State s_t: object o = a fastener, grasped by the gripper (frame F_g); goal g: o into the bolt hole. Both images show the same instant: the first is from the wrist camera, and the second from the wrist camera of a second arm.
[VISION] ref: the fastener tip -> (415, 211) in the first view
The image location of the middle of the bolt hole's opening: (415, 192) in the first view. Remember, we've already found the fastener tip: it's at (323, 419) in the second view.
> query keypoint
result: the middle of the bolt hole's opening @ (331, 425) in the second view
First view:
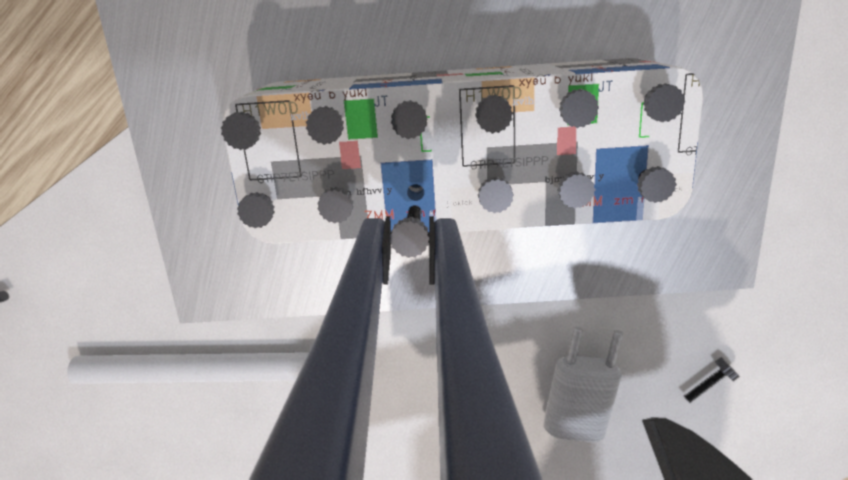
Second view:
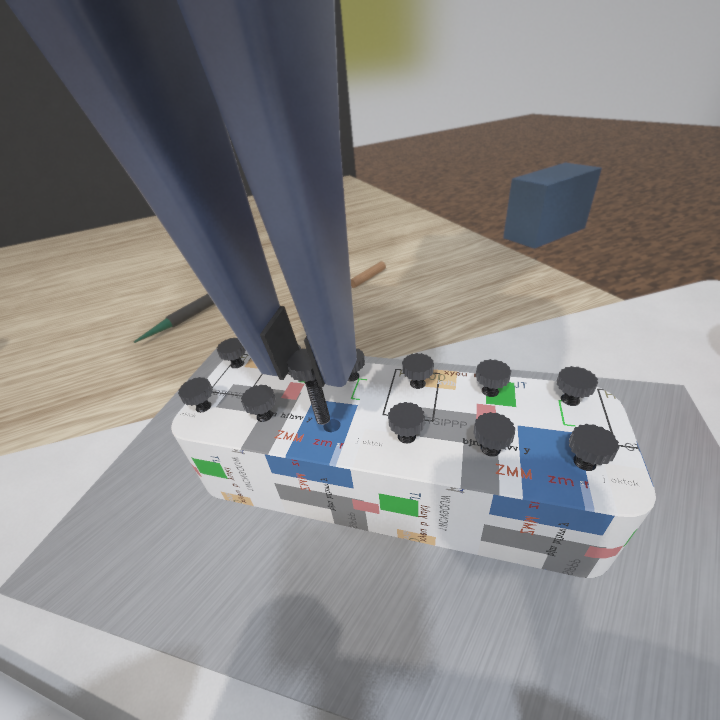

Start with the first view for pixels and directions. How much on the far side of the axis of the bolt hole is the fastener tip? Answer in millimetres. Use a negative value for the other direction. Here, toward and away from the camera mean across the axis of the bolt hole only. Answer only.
4
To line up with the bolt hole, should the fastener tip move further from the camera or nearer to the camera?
nearer
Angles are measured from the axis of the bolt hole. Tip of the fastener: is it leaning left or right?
Right.
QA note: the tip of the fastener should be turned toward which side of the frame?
Left
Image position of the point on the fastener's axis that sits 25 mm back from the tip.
(409, 238)
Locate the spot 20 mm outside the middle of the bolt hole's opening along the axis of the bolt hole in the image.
(415, 210)
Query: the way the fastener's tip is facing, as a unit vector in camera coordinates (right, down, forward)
[0.04, -0.37, 0.93]
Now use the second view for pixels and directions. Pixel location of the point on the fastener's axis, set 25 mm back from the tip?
(307, 363)
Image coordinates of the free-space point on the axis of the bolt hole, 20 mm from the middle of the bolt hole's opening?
(323, 385)
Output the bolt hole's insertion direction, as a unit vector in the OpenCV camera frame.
[0.10, 0.78, 0.61]
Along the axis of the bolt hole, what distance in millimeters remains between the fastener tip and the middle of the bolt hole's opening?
8 mm
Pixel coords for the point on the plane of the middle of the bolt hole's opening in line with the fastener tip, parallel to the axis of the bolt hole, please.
(326, 434)
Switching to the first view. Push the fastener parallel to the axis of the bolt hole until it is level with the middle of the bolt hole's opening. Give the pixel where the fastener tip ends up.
(415, 204)
